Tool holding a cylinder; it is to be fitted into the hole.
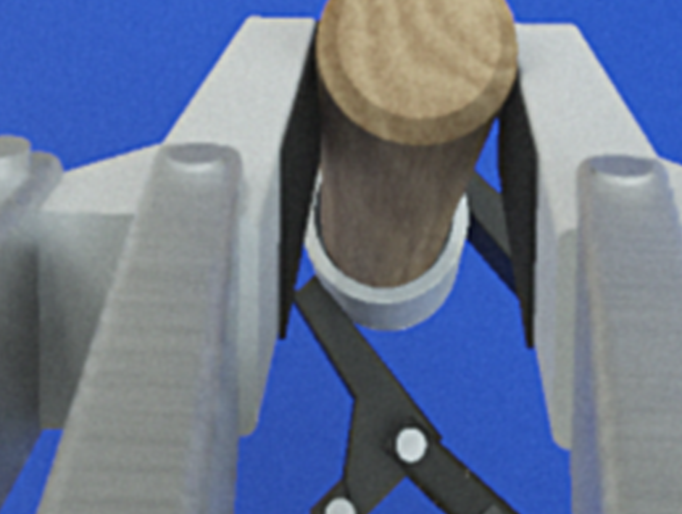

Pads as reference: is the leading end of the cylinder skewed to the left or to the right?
Left
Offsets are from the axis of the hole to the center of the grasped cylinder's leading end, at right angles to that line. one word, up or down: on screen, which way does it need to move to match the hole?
up
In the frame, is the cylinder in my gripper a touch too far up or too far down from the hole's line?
down
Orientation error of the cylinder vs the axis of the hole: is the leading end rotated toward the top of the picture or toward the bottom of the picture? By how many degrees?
0°
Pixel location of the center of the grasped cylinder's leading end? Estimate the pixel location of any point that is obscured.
(382, 225)
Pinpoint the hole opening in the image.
(383, 212)
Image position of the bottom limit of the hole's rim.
(384, 287)
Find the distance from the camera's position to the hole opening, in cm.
21.8 cm
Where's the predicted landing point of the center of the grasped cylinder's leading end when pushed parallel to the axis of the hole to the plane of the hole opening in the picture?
(382, 226)
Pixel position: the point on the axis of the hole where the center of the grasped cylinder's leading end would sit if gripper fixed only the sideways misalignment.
(383, 211)
